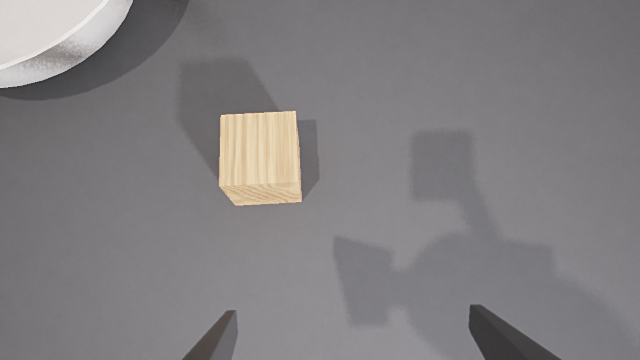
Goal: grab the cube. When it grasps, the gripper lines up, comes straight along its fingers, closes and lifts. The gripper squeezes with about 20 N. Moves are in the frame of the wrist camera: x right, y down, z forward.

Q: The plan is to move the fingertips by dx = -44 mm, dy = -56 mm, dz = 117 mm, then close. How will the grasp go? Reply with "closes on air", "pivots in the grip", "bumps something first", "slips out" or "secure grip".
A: secure grip
